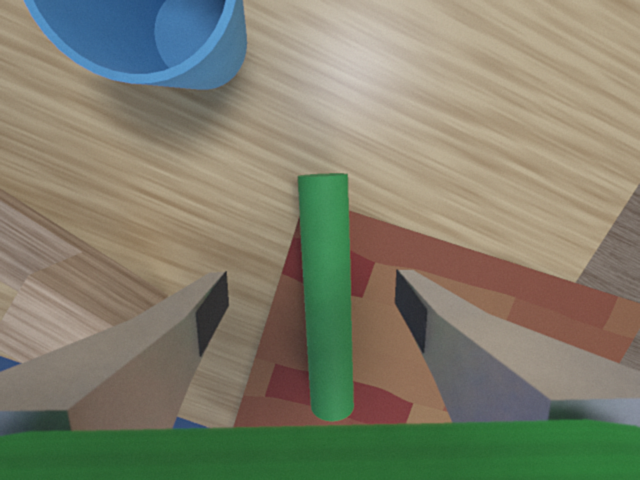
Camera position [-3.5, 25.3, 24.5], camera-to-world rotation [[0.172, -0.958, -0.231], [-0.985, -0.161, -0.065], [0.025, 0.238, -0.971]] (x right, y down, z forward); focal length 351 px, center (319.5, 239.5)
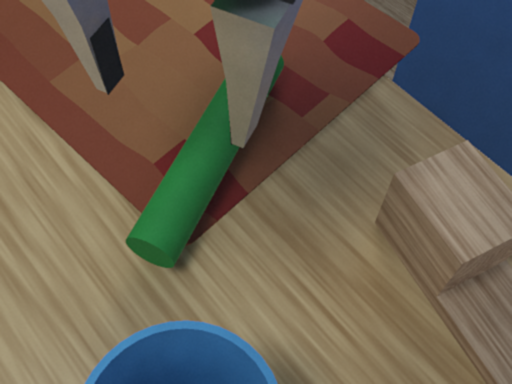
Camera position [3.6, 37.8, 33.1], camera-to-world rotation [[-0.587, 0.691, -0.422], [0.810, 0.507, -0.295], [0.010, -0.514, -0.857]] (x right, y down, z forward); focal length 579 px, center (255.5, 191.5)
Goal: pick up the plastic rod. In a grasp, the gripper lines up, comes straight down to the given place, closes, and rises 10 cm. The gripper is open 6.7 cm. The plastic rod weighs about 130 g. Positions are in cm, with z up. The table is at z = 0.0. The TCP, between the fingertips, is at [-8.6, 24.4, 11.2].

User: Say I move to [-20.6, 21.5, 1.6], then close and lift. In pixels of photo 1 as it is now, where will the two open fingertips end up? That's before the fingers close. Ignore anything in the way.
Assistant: [278, 394] and [367, 392]

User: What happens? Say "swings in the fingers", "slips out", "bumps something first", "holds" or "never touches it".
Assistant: holds
